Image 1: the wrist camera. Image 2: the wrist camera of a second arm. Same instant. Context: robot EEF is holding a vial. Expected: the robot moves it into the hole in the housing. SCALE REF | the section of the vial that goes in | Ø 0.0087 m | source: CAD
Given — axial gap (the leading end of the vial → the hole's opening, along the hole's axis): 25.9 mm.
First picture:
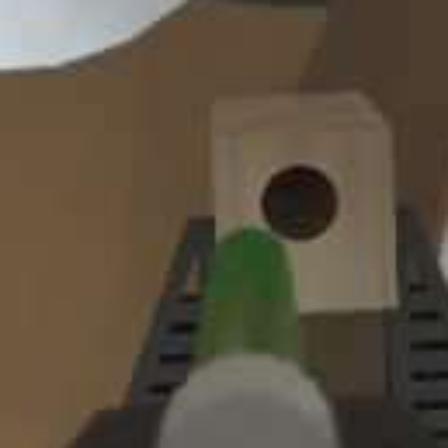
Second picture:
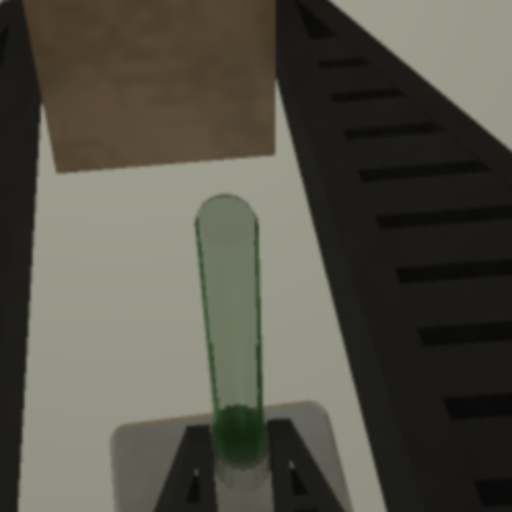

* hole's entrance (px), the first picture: (299, 203)
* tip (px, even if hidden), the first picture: (250, 264)
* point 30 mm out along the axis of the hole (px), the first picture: (315, 256)
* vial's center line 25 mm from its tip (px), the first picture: (250, 310)
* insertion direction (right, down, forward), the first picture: [0.01, -0.20, 0.98]
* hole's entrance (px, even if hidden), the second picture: (161, 70)
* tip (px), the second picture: (226, 219)
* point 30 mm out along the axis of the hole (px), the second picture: (176, 233)
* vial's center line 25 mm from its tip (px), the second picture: (232, 318)
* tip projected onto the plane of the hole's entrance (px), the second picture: (219, 74)
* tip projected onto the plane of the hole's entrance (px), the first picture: (246, 218)

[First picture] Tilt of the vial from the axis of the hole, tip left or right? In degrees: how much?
1° right

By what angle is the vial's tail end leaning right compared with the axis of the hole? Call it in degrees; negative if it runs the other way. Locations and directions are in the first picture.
-1

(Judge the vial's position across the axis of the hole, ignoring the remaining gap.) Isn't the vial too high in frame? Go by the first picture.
No

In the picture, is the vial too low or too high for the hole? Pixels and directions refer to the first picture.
It's too low in the picture.

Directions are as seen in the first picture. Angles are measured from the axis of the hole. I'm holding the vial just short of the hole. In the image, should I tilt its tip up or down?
Up

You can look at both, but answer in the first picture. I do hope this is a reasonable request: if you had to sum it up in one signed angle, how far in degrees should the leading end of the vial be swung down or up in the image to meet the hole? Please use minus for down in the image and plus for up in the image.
+4°
